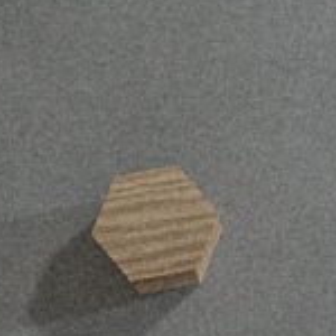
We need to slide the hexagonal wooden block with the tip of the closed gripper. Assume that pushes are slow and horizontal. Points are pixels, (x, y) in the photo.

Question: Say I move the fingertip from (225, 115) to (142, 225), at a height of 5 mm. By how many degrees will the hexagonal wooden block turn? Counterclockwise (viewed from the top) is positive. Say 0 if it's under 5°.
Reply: 26
